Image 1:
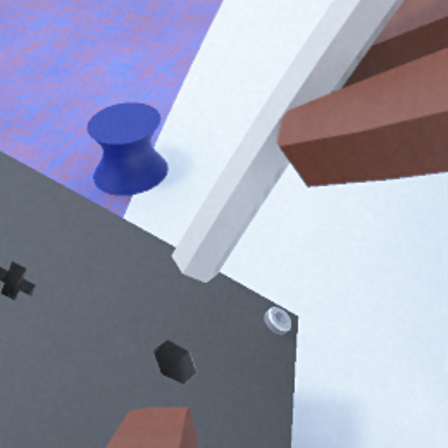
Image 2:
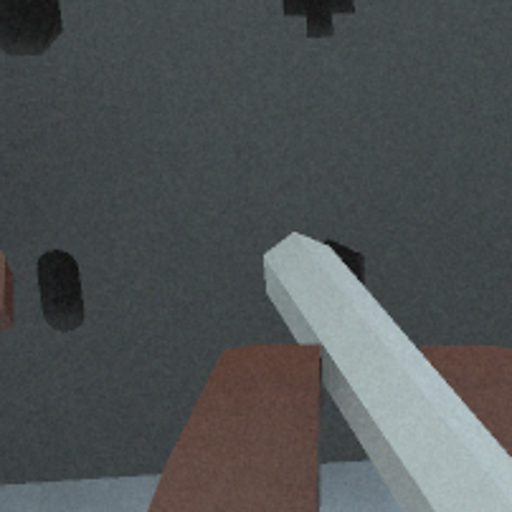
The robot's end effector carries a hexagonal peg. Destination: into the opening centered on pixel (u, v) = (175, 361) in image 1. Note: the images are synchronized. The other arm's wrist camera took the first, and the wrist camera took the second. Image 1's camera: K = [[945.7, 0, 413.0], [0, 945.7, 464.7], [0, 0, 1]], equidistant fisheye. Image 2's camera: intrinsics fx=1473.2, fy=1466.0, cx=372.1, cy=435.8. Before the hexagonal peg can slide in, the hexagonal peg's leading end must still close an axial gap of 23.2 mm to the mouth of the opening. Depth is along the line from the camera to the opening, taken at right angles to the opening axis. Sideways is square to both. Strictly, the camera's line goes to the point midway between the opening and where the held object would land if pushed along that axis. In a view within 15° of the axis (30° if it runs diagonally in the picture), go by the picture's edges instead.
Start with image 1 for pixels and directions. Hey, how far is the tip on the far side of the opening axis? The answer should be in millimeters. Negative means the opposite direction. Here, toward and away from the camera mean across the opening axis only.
-8.1
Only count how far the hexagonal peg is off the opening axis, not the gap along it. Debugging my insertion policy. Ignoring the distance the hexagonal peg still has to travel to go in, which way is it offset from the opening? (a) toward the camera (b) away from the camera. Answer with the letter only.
a
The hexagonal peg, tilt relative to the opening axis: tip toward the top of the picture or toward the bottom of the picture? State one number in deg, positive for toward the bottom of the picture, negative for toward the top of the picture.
11
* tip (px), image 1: (194, 264)
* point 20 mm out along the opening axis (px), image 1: (246, 292)
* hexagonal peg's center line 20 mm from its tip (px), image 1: (265, 152)
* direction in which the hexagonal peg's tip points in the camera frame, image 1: [-0.56, 0.61, 0.56]
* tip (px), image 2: (298, 269)
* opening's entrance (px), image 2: (330, 275)
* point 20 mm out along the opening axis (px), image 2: (343, 356)
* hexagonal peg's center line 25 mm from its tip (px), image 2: (358, 351)
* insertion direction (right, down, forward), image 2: [-0.08, -0.49, 0.87]
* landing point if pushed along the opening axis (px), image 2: (289, 183)
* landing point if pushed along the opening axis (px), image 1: (114, 352)
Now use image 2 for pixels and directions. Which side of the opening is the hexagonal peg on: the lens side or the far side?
the lens side
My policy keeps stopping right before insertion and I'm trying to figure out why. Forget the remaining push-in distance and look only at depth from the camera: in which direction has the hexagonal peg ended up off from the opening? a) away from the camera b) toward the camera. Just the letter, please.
b
